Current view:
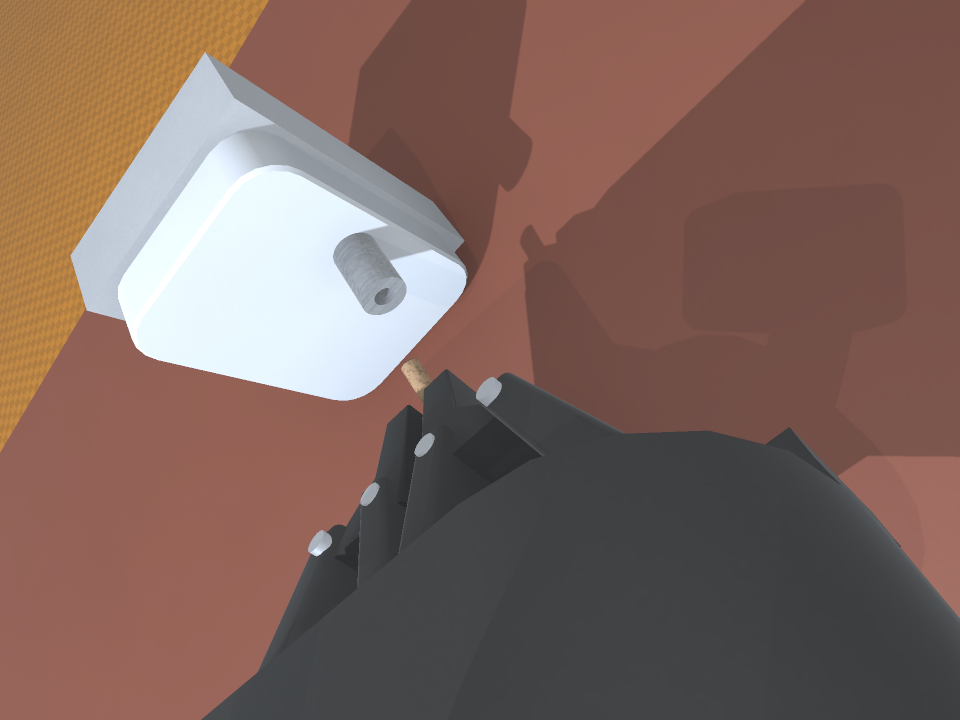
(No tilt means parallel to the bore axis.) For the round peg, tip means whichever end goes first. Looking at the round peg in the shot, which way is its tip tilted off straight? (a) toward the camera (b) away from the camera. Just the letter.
a

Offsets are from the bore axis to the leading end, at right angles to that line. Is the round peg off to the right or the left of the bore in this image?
The left

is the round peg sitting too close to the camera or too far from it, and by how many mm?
too far from the camera, 7.7 mm

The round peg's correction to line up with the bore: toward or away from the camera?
Toward
